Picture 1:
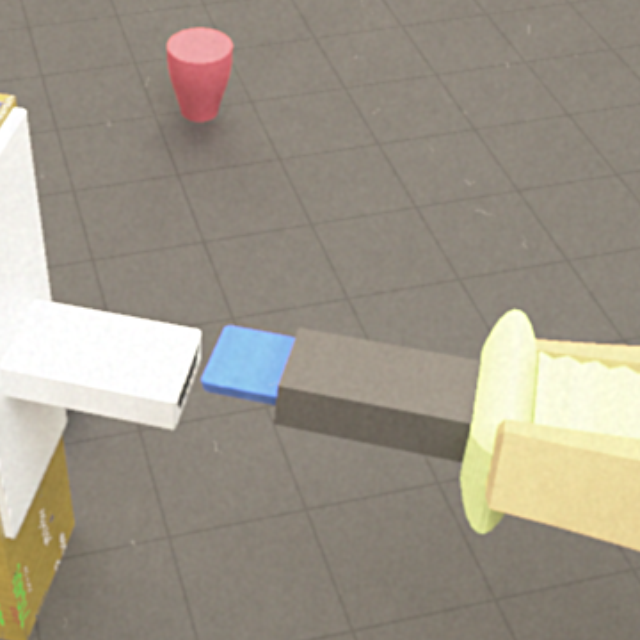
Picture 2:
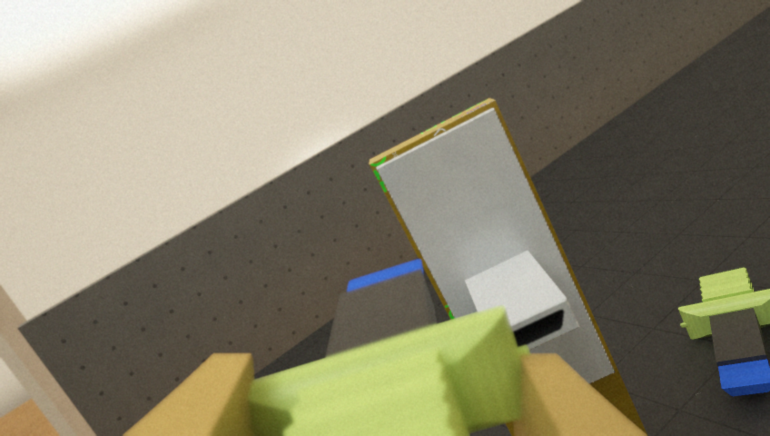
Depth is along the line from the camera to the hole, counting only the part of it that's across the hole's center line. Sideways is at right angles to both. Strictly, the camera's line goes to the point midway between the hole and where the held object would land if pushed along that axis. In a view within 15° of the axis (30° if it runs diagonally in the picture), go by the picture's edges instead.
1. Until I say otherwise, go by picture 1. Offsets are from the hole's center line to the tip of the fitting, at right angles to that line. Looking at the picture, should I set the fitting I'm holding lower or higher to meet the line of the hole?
lower
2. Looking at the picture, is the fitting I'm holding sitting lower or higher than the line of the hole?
higher
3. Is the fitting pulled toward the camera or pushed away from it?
pulled
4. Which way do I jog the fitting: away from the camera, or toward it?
away
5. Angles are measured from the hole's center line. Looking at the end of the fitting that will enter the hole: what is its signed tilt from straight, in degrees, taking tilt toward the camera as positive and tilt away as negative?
-2°
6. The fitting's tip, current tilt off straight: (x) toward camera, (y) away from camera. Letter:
y
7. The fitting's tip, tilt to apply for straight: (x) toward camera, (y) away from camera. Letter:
x
